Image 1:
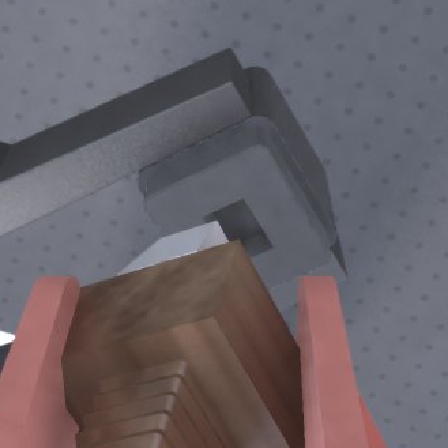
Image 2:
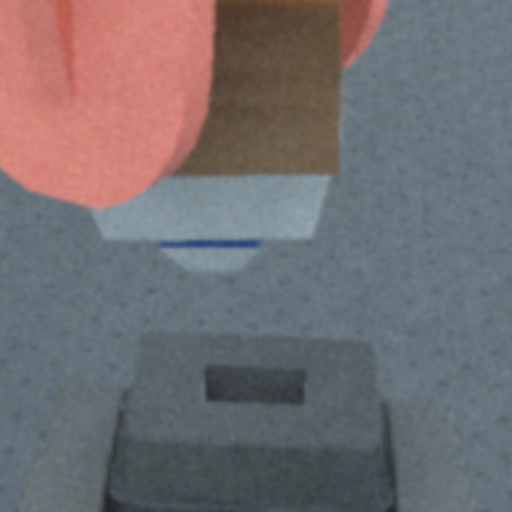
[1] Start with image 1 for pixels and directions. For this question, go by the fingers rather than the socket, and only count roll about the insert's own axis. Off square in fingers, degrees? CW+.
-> -27°

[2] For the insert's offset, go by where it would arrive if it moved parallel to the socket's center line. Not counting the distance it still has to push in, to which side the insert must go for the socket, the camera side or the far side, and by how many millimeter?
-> To the far side, 3.8 mm.

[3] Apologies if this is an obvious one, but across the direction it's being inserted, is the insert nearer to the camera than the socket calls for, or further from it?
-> nearer

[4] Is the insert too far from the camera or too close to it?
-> Too close to the camera, by 3.8 mm.

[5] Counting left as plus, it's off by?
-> 1.6 mm

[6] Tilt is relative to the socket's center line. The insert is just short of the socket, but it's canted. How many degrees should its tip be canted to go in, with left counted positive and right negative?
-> +11°

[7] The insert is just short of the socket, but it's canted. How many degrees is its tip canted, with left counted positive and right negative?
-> -11°
